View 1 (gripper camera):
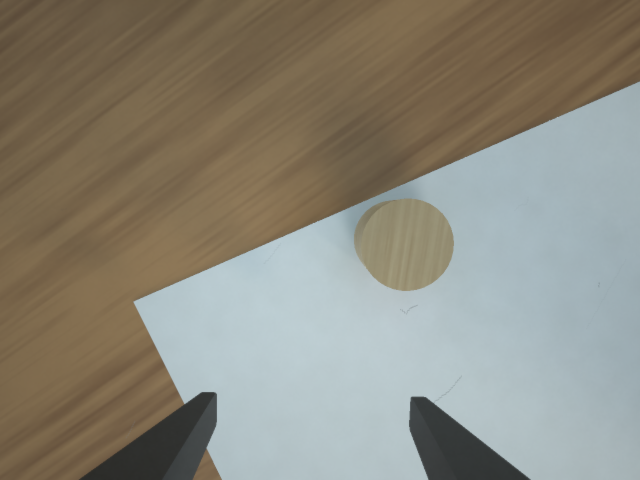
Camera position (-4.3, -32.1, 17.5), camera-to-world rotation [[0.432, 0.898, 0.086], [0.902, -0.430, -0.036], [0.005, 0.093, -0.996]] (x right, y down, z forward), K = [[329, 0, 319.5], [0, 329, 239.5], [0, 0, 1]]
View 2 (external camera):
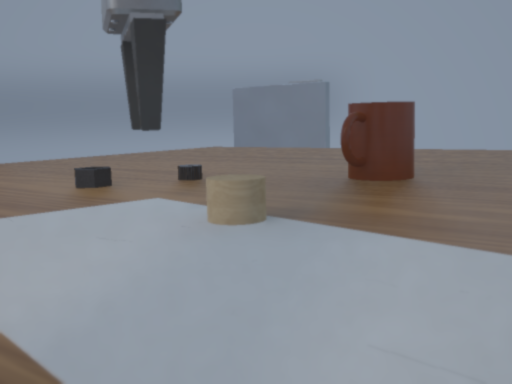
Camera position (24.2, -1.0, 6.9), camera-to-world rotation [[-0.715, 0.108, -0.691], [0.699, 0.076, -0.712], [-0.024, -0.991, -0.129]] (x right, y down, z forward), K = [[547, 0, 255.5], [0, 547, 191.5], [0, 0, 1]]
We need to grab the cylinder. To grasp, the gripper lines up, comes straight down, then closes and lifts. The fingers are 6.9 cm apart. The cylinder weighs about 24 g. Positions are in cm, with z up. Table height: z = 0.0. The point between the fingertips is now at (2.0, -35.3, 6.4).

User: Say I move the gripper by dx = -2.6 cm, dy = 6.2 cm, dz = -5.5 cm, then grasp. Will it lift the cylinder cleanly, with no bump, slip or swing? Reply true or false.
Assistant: true

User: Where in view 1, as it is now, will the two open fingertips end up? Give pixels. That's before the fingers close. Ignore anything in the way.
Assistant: (334, 249) and (469, 252)

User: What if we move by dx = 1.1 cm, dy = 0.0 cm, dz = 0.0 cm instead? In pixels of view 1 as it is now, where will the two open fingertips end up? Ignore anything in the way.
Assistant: (230, 432) and (421, 436)
